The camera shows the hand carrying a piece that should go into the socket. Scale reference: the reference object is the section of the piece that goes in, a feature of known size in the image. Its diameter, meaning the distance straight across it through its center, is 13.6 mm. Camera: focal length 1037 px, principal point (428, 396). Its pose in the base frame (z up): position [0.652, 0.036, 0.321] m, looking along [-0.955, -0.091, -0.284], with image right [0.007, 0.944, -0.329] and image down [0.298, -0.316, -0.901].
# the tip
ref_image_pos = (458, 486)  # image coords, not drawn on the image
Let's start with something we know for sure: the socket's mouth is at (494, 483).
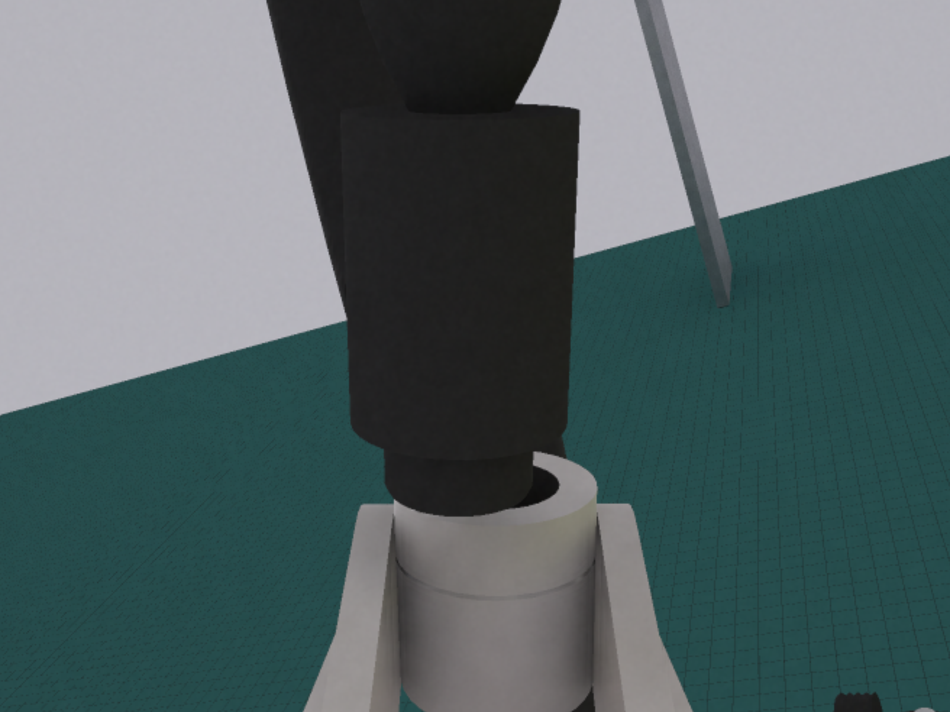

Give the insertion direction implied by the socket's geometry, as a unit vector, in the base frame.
[0.00, -0.30, -0.95]
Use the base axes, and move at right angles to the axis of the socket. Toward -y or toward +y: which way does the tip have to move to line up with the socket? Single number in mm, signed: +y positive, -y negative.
4.1
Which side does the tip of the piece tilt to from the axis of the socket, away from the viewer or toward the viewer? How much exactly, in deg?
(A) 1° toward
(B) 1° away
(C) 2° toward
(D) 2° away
D
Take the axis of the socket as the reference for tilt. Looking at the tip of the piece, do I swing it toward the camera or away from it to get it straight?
Toward
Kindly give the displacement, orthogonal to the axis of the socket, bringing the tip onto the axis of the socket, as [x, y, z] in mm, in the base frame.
[-15.6, 4.1, -1.3]
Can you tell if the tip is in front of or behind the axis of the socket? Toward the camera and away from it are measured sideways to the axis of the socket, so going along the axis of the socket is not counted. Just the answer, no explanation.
in front
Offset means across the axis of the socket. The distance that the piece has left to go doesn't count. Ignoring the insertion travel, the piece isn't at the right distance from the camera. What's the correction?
Move it farther from the camera.
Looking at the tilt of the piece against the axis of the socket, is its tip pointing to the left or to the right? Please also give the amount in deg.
1° left
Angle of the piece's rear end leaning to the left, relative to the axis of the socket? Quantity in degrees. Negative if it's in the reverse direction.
-1
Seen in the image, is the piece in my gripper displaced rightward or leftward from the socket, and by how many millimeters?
Leftward, 3.6 mm
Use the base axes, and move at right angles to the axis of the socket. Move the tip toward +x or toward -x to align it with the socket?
-x
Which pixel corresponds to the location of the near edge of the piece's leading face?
(457, 516)
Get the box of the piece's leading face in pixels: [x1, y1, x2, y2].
[388, 459, 528, 516]
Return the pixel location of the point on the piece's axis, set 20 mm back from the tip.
(459, 273)
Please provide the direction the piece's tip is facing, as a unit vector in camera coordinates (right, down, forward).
[0.01, 0.94, 0.33]
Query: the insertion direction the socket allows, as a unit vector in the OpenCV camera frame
[0.03, 0.95, 0.30]
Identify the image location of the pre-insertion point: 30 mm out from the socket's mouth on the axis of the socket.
(491, 205)
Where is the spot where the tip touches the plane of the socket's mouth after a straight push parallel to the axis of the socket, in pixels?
(459, 547)
